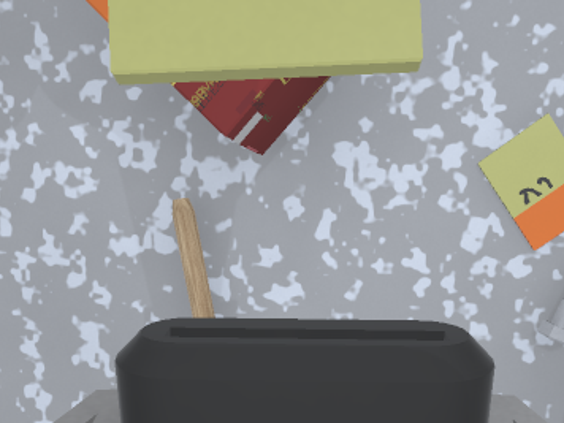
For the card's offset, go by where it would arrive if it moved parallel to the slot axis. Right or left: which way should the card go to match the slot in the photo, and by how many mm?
Right, 3.2 mm
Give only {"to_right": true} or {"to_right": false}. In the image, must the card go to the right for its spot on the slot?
{"to_right": true}
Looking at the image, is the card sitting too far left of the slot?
Yes
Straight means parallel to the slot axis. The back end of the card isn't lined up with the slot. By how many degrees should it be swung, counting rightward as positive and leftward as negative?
+3°
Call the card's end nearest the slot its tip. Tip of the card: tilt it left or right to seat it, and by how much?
Left by 3°
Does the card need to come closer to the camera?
Yes.
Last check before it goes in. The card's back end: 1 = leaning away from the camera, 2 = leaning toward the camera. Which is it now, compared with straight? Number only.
1
